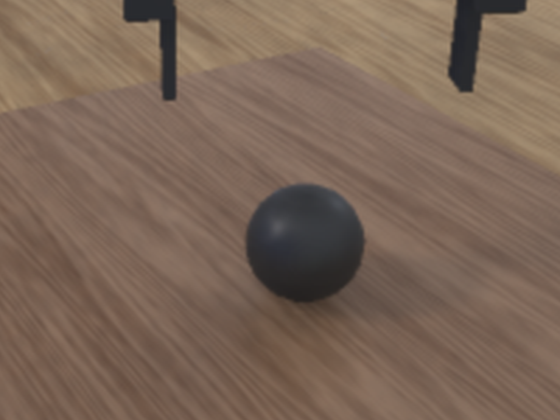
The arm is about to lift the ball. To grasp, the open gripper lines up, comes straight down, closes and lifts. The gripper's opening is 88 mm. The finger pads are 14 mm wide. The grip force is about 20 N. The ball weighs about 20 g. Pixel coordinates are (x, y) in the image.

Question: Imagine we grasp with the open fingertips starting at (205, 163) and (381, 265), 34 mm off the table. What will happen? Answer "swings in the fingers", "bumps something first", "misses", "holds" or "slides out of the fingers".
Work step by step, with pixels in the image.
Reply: Way in: clear.
The fingers overlap it by 6 mm from their tips.
They meet a corner or a slope.
That's too steep for friction to hold.
Answer: slides out of the fingers
